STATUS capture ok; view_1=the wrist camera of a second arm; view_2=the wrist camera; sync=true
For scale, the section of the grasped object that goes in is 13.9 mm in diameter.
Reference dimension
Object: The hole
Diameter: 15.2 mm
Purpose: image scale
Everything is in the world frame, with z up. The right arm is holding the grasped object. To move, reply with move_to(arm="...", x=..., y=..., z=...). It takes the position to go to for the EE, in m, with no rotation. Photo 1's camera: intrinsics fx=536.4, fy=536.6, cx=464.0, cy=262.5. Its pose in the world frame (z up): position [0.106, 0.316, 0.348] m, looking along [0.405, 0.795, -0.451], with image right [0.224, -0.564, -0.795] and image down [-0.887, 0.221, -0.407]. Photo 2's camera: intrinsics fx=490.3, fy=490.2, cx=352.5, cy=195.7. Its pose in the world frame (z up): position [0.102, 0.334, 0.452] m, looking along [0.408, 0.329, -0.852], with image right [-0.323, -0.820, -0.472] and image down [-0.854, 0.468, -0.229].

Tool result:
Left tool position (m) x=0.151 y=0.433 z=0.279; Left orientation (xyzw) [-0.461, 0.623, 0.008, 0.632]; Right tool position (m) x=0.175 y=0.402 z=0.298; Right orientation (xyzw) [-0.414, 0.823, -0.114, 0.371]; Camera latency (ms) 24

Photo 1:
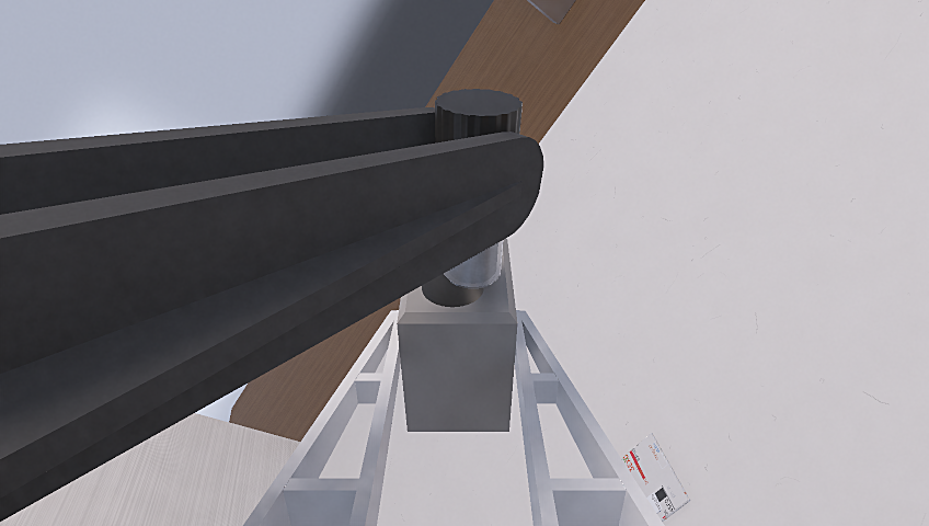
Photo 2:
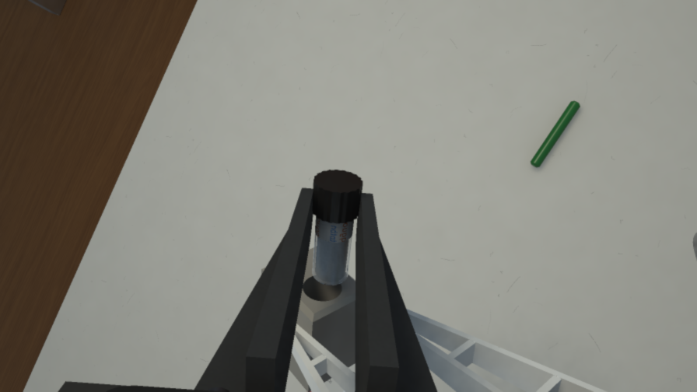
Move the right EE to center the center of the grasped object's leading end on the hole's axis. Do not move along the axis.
move_to(arm="right", x=0.173, y=0.404, z=0.302)
